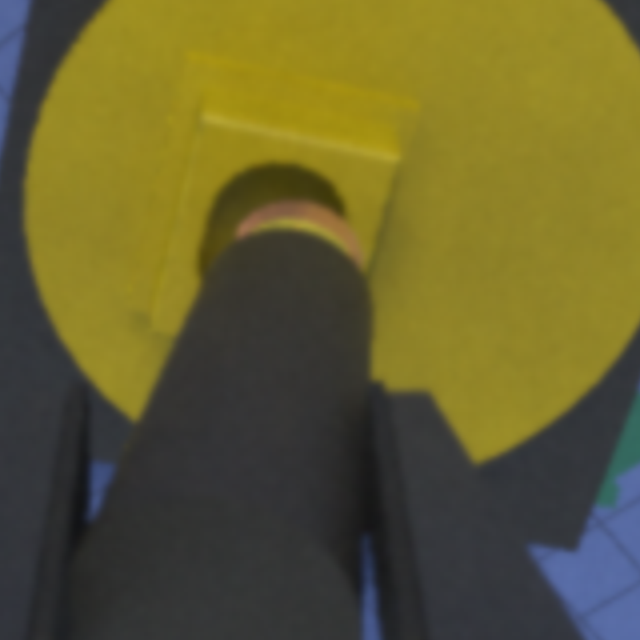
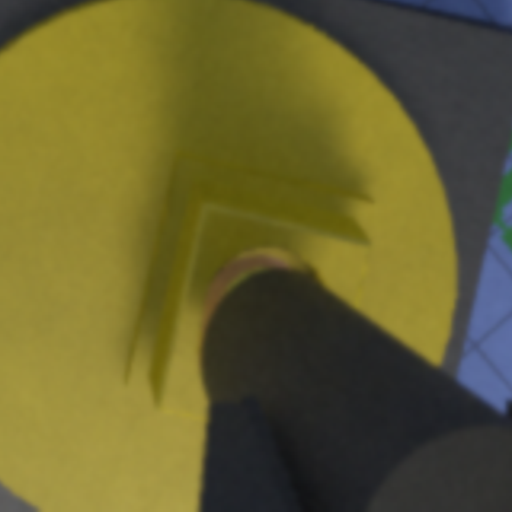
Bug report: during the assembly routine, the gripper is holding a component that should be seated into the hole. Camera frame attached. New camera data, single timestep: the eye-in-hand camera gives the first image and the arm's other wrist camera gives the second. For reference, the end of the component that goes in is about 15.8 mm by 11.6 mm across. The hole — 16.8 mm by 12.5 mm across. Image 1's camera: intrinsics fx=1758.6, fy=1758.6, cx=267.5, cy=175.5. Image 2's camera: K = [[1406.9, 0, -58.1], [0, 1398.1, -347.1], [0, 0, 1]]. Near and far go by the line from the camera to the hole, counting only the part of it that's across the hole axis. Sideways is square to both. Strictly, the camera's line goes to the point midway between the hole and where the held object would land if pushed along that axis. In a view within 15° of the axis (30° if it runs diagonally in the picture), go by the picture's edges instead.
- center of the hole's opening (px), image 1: (272, 248)
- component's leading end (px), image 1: (293, 273)
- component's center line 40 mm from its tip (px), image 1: (224, 567)
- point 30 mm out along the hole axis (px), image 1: (280, 428)
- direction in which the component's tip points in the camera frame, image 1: [0.13, -0.47, 0.88]
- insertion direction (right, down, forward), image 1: [-0.02, -0.42, 0.91]
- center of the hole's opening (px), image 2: (264, 327)
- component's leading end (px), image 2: (251, 329)
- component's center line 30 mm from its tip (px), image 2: (378, 475)
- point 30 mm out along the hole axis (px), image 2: (337, 492)
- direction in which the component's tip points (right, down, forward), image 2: [-0.13, 0.07, 0.99]
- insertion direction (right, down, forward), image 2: [0.02, 0.01, 1.00]
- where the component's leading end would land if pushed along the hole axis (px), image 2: (246, 316)
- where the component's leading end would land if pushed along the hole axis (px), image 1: (292, 259)
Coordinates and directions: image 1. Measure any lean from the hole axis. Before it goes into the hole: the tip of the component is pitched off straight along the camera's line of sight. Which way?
Toward the lens
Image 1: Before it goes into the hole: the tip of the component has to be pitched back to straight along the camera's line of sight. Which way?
Away from the lens
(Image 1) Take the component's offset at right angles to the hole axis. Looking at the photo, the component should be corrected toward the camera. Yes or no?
Yes
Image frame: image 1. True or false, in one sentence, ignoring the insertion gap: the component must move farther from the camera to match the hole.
False, it must not move farther from the camera.
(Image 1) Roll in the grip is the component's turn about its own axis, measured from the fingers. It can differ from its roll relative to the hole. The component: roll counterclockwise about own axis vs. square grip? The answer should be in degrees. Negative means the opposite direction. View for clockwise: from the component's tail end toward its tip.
-9
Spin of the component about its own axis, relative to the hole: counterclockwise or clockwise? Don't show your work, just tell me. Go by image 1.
counterclockwise
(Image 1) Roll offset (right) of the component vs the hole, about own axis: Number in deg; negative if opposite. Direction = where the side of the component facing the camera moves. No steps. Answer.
-3
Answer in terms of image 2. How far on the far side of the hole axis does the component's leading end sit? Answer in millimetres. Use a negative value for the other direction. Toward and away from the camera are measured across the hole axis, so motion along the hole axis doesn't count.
-1.8
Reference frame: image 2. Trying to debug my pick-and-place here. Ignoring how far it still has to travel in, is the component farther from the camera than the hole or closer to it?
Closer
